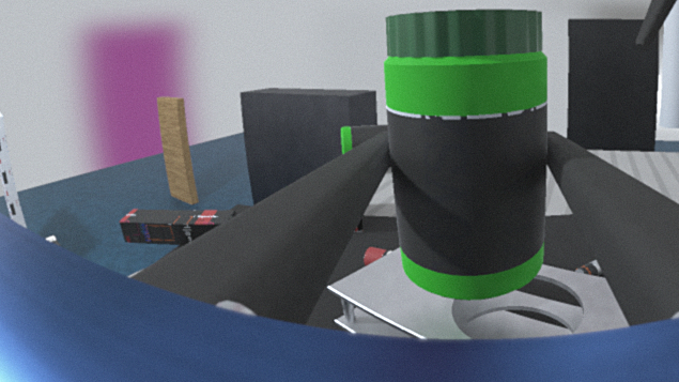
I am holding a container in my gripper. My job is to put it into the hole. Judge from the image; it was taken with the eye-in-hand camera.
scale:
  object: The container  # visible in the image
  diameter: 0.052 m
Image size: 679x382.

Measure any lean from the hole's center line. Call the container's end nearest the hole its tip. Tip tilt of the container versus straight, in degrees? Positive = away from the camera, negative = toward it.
+2°
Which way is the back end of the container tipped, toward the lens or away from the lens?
Toward the lens
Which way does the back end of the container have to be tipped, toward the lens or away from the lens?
Away from the lens
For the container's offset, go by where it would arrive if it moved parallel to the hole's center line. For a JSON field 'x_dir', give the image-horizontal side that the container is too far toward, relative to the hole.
left
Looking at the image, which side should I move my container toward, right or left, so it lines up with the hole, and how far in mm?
Right, 17.8 mm
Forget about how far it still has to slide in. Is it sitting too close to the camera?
Yes
